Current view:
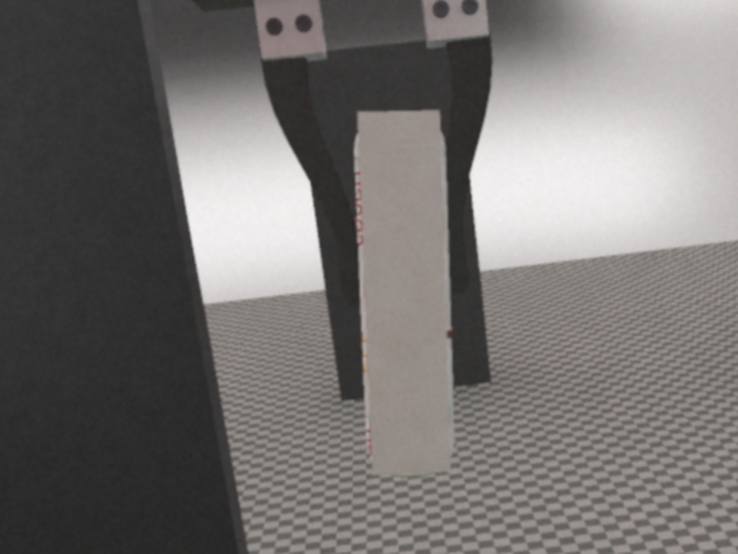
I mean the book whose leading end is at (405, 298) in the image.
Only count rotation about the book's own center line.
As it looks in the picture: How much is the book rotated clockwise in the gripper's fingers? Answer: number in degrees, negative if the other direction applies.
5
